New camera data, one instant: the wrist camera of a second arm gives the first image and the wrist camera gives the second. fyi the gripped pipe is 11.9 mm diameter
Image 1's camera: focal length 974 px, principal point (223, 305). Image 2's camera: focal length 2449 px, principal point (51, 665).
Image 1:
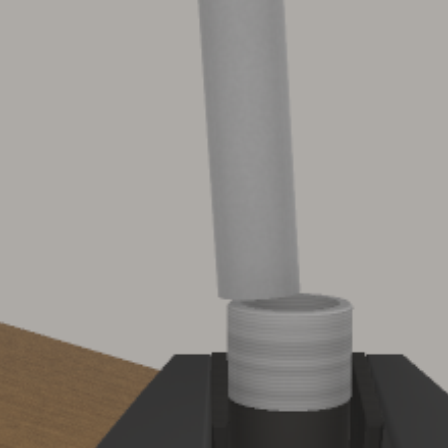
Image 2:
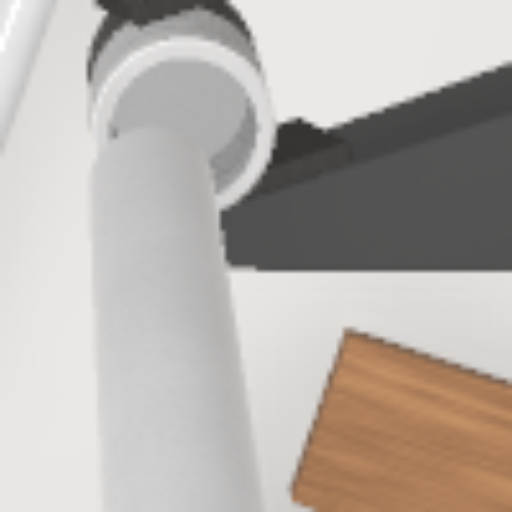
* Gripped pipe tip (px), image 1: (259, 293)
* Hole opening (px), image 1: (290, 302)
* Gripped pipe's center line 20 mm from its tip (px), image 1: (250, 153)
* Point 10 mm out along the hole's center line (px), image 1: (290, 230)
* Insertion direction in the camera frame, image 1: [0.00, 0.99, 0.17]
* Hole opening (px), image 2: (183, 131)
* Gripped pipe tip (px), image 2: (151, 186)
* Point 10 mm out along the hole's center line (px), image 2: (189, 162)
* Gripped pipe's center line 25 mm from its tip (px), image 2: (161, 290)
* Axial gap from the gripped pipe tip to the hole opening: 0.1 cm
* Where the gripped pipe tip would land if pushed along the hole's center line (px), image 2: (150, 184)
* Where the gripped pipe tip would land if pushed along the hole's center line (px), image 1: (259, 297)

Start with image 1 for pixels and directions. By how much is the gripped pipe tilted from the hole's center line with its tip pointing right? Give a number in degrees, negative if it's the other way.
+3.9

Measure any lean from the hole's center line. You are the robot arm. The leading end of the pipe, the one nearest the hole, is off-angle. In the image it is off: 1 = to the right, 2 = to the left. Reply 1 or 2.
1

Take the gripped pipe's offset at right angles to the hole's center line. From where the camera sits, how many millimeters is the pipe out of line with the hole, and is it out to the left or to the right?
4 mm, to the left

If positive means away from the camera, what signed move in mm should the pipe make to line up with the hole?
-4 mm

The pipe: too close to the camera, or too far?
Too far

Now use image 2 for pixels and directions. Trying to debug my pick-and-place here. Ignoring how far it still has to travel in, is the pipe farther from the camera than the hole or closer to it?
Farther

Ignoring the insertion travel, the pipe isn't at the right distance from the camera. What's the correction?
Bring it closer to the camera.

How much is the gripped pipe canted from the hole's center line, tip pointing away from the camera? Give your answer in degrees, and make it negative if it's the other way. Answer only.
-3.9

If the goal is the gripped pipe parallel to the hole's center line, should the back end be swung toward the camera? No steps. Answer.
Yes
